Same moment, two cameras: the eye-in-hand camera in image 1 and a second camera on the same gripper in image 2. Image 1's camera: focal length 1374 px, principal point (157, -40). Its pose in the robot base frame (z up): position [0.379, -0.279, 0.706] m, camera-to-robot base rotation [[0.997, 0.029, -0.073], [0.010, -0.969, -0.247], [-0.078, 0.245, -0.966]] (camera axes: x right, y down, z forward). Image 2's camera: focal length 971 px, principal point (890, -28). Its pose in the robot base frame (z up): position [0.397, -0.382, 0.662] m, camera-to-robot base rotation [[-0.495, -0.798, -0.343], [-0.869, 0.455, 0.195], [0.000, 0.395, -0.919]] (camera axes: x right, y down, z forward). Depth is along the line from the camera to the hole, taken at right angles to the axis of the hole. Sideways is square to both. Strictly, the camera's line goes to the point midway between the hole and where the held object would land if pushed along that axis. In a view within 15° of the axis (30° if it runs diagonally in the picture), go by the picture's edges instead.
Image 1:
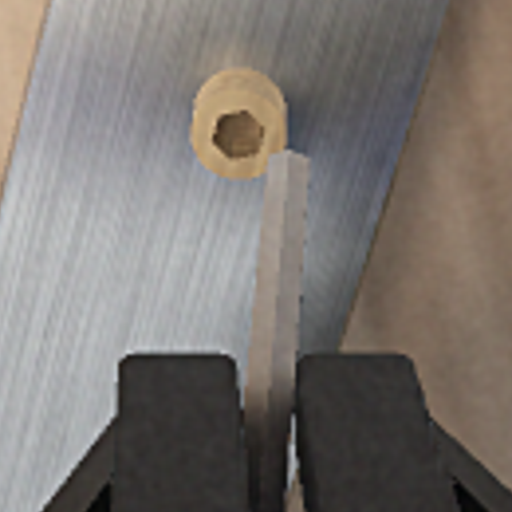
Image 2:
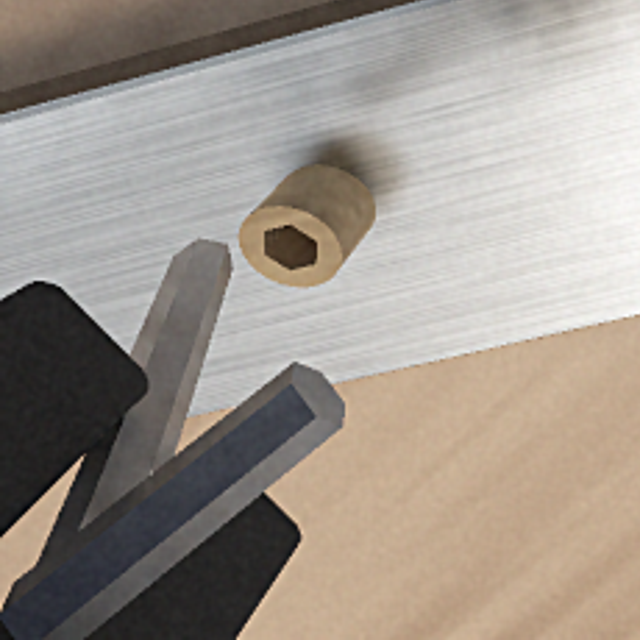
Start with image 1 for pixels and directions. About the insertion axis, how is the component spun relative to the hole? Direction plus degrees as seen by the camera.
CCW 14.3°

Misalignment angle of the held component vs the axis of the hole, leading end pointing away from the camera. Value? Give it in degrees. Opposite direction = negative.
-29.2

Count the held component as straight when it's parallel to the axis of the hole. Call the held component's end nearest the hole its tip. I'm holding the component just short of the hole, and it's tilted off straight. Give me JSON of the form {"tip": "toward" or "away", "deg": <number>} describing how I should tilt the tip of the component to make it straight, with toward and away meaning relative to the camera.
{"tip": "away", "deg": 29.2}

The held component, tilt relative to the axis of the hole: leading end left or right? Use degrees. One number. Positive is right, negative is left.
4.1

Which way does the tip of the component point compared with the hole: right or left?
Right

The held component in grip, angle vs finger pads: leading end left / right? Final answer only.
Right

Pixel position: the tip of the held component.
(288, 162)

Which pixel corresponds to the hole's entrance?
(238, 135)

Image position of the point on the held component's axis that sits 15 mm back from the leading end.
(274, 337)

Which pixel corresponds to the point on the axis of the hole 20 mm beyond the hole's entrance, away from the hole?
(232, 247)

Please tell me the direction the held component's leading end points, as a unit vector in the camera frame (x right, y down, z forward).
[0.13, -0.68, 0.72]

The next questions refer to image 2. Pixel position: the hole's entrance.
(290, 247)

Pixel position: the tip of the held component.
(204, 260)

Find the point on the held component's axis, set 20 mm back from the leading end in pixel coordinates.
(140, 430)

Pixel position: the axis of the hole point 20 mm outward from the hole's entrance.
(89, 479)

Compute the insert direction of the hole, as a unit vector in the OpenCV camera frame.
[0.00, -0.39, 0.92]

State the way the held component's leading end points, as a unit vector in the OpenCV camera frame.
[-0.45, -0.17, 0.87]

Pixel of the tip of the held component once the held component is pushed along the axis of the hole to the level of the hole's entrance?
(252, 211)

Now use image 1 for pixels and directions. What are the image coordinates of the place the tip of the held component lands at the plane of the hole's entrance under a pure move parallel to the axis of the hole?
(287, 135)

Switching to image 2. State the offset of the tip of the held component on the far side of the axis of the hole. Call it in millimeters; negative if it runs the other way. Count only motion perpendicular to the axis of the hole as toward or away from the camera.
-1

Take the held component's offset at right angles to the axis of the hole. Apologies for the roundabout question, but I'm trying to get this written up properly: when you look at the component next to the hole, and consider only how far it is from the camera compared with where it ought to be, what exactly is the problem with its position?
It's too close to the camera
